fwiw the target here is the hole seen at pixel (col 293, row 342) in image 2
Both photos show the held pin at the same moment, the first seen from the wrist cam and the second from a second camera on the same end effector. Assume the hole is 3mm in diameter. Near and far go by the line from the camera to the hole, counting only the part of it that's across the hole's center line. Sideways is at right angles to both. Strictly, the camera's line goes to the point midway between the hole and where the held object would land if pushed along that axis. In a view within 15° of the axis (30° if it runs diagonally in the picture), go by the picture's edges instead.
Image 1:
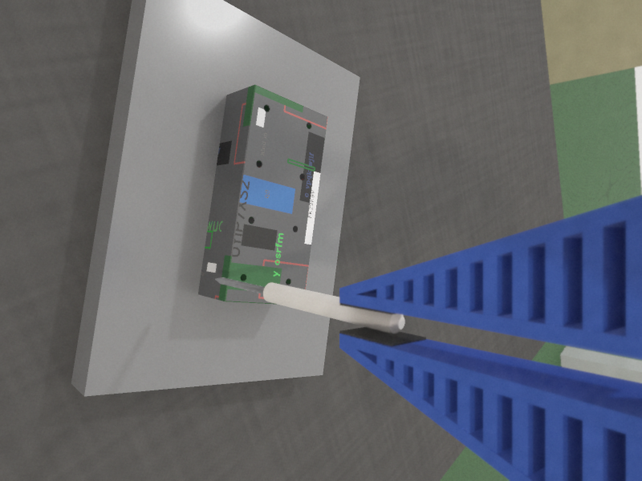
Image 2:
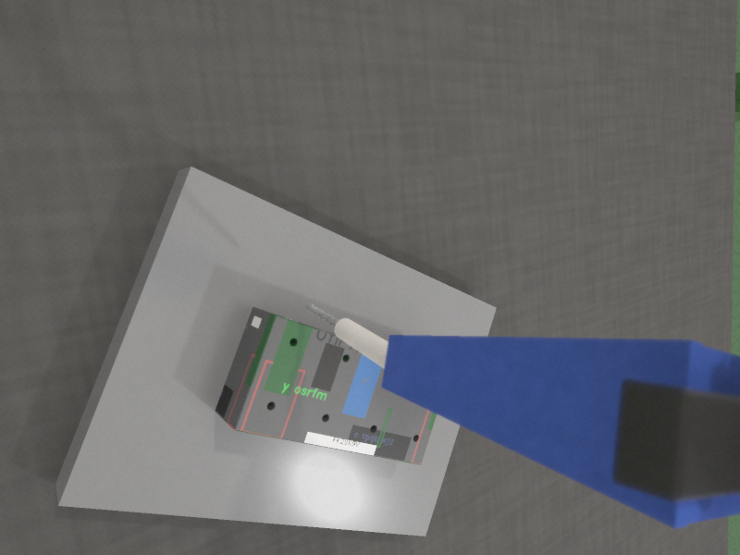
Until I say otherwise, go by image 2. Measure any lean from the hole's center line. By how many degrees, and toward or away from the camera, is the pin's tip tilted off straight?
2 degrees, away from the camera.
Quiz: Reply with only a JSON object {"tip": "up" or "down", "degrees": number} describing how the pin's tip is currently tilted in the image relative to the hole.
{"tip": "up", "degrees": 7}
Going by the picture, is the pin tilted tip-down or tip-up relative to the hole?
tip-up
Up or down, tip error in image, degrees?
Up 7°
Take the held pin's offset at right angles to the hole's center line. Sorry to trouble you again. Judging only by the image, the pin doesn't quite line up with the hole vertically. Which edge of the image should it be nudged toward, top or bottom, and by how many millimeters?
Bottom, 14.9 mm
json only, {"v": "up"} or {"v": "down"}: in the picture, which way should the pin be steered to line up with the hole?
{"v": "down"}
